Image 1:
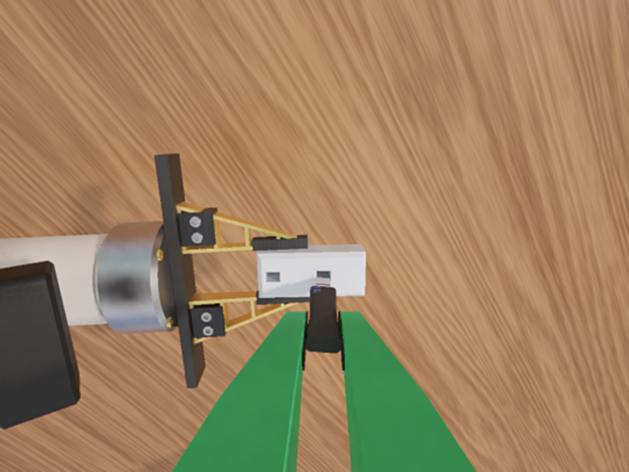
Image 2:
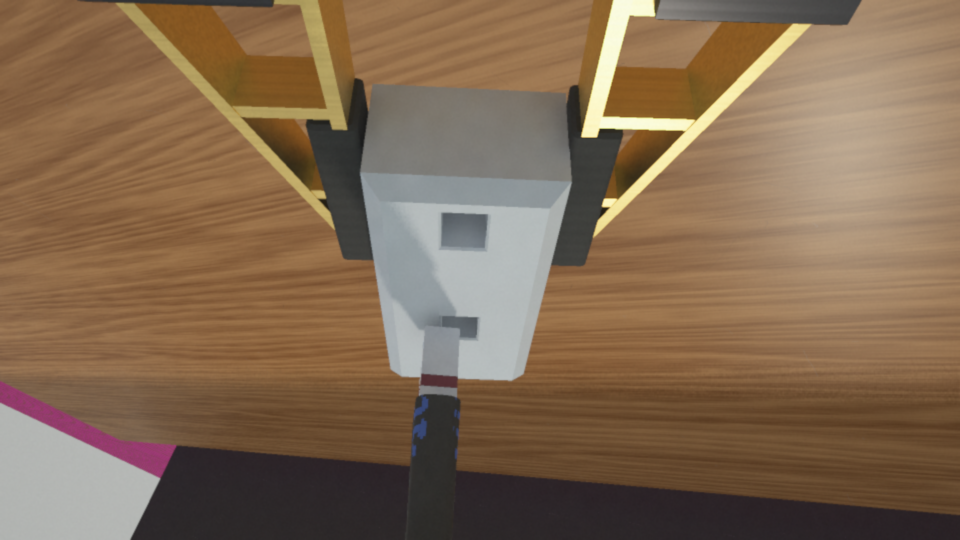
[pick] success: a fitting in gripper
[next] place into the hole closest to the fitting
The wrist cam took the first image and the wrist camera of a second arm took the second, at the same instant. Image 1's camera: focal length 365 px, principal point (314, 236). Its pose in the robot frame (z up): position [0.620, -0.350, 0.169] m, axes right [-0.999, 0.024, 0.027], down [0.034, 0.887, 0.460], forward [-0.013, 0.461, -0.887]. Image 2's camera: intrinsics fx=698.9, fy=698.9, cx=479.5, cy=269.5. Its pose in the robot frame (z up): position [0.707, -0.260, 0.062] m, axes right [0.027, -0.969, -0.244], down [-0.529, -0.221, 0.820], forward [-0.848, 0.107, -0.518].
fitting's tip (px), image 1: (322, 282)
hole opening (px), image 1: (323, 276)
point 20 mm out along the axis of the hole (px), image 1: (325, 292)
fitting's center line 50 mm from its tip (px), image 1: (323, 334)
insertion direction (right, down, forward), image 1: [-0.03, -0.25, 0.97]
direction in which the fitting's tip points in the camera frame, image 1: [0.02, -0.26, 0.97]
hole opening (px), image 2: (459, 328)
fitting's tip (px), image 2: (440, 337)
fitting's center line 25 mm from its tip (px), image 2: (429, 509)
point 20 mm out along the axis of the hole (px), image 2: (454, 461)
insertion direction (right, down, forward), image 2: [0.02, -0.85, 0.52]
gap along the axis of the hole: 1.8 mm
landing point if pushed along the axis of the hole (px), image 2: (441, 326)
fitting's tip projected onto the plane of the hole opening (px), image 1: (322, 281)
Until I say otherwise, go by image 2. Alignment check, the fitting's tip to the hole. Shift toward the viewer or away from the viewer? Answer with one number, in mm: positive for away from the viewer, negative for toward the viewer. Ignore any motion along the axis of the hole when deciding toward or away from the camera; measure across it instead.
0.3
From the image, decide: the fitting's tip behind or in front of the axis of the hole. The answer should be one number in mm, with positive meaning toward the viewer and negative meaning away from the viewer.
0.3
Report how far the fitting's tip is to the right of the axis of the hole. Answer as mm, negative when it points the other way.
-2.7
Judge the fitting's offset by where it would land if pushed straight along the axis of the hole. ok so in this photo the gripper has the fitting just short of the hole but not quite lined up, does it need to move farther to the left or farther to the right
farther to the right
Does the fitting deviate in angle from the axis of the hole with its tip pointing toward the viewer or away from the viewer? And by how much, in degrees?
away, 3°
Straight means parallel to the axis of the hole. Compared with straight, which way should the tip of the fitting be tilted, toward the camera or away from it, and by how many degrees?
Toward the camera, 3°
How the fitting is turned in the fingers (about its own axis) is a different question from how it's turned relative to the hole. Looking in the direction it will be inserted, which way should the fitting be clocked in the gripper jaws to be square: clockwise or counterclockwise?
Counterclockwise
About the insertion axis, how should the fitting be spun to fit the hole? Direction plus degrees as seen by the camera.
CCW 4°
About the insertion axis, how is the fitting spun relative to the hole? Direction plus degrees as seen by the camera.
CW 4°
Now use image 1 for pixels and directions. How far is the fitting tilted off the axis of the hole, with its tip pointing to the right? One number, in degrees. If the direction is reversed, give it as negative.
3
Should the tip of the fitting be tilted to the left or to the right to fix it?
The tip should be tilted to the left.
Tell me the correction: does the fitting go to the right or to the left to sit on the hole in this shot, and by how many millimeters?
To the right, 0.7 millimeters
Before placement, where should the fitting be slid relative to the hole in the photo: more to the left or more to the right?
It should be slid more to the right.
